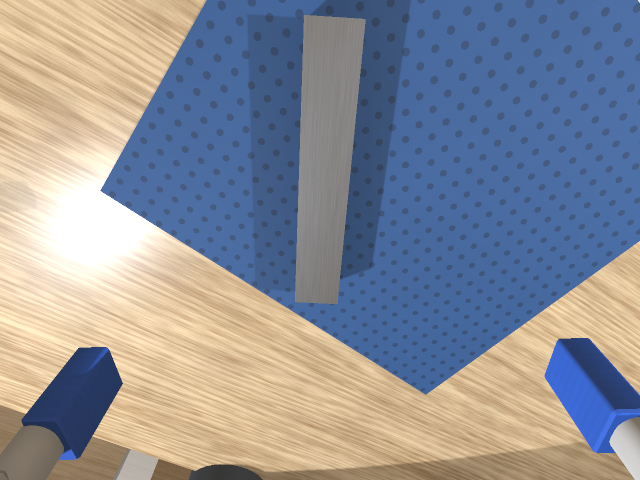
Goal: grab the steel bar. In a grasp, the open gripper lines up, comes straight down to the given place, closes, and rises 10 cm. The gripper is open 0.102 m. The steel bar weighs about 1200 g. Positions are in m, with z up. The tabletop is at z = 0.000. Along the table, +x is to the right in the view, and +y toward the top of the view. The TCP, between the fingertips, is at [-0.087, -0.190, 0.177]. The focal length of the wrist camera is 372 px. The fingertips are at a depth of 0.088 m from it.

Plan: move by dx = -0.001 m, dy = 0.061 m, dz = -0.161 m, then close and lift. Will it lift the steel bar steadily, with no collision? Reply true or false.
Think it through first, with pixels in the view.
Open fingertips: [230, 56] and [419, 50]
Their height above the table: 0.015 m
Way in: clear.
The fingers overlap it by 0.014 m from their tips.
Width at the pads: 0.030 m
Once gripped, the pads press on it head-on.
Weight: about 1200 g
Center of mass: [323, 178], 0.071 m horizontally from the middle of where it's gripped
That's more twist than the pads can resist.
Answer: false

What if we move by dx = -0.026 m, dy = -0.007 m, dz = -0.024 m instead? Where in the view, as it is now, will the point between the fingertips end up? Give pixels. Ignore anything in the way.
[243, 317]

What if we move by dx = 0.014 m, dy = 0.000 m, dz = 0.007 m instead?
[394, 385]
